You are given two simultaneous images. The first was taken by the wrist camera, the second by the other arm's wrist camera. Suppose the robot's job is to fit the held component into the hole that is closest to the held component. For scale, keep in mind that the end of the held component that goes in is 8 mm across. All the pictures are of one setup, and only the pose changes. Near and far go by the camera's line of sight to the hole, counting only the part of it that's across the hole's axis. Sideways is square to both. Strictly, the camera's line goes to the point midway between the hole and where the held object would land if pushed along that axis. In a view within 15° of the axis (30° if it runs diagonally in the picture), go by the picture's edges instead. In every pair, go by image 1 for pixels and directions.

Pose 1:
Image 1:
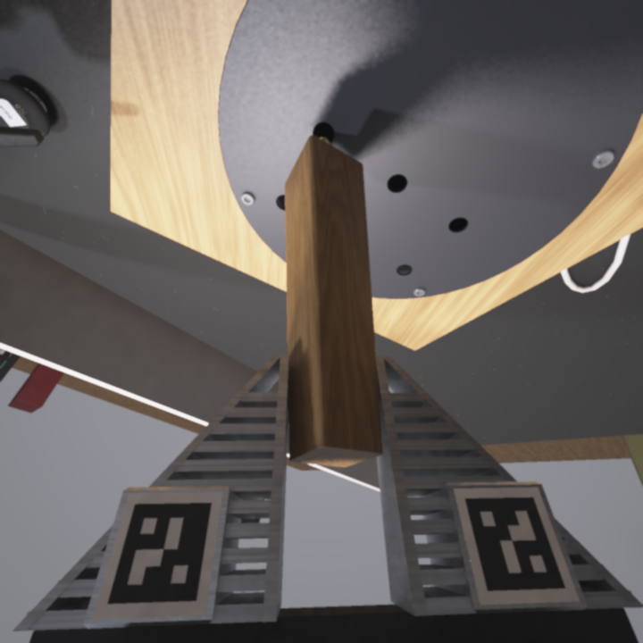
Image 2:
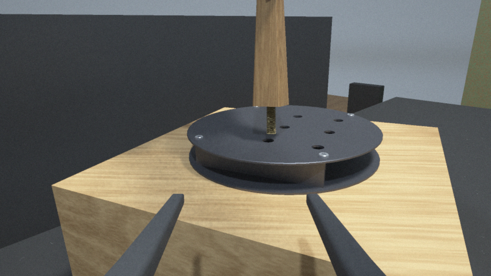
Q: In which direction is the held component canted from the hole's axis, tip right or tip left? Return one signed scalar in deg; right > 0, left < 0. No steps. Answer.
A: -8
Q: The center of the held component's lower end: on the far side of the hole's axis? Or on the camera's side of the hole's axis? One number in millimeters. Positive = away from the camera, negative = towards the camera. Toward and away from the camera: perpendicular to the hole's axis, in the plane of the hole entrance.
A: 2.3
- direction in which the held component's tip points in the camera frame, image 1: [-0.02, -0.82, 0.57]

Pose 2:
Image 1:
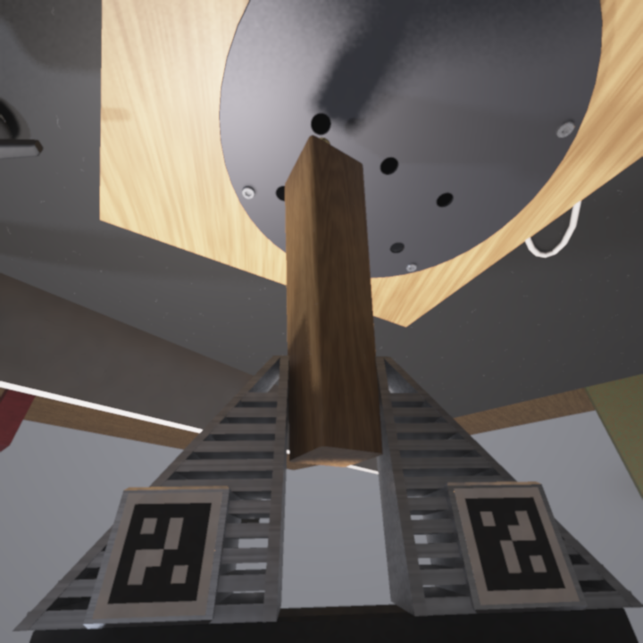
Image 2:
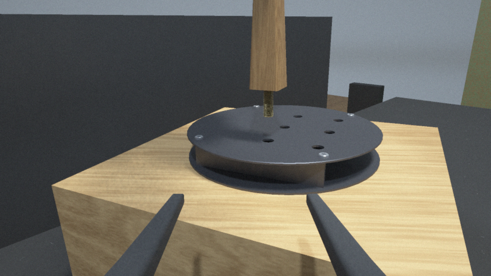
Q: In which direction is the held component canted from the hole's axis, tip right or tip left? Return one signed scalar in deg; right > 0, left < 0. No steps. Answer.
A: 0
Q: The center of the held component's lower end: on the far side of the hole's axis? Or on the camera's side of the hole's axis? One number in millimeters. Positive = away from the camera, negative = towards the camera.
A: 0.0
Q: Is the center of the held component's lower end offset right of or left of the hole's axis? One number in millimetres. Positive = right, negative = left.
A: 0.0
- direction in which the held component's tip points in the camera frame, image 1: [-0.02, -0.82, 0.57]

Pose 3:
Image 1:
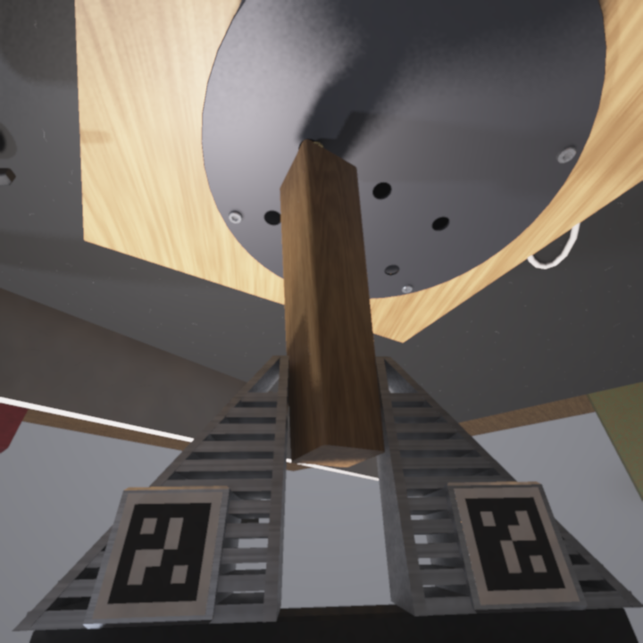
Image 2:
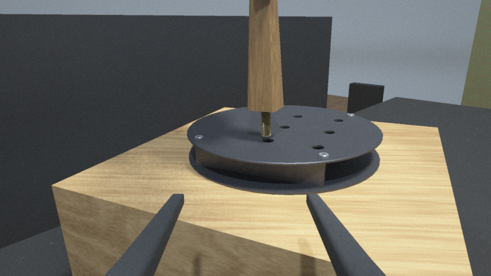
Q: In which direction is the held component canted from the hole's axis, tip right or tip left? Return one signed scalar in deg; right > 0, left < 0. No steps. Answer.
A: -1
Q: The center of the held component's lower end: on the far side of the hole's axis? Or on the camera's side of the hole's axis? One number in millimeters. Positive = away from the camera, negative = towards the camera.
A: -1.2
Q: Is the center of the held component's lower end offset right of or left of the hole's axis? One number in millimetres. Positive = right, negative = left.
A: 2.7
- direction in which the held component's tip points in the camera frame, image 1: [-0.05, -0.81, 0.59]

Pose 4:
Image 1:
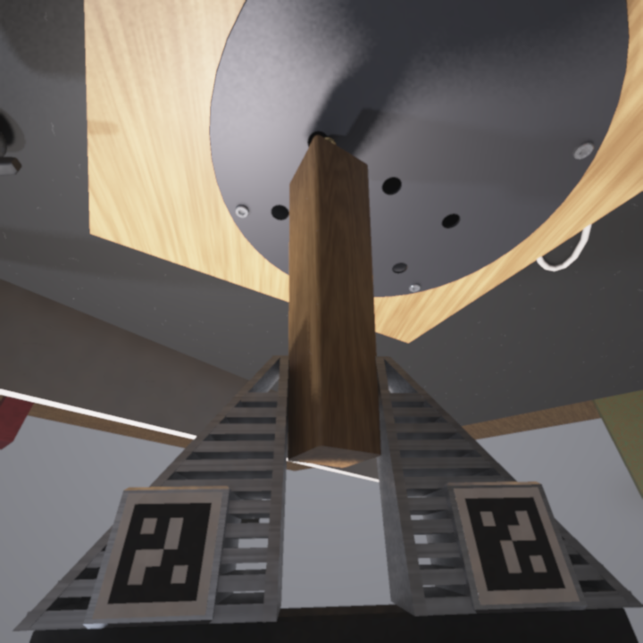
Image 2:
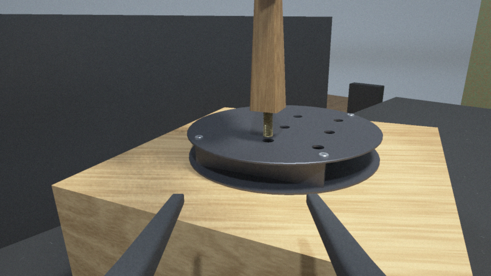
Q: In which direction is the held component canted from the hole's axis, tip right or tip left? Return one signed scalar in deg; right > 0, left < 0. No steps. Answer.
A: 0
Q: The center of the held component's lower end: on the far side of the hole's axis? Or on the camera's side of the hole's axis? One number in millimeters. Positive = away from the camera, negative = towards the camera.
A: 0.3
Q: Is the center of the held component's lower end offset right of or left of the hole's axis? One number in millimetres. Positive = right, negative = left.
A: 3.7
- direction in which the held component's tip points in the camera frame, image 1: [0.00, -0.82, 0.58]

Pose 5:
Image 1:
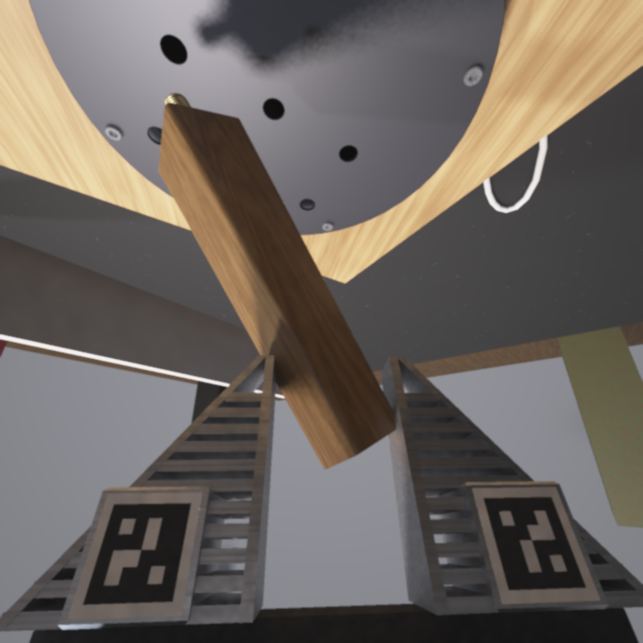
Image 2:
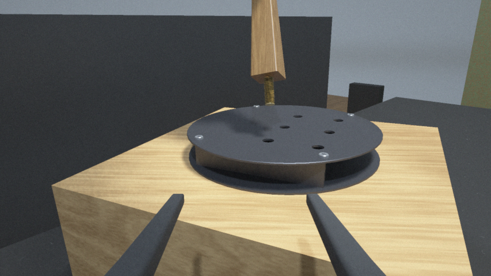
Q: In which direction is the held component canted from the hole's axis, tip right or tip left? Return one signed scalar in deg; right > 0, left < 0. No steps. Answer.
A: -23
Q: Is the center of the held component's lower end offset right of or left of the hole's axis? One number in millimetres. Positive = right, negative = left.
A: 5.5
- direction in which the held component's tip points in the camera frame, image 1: [-0.47, -0.82, 0.33]
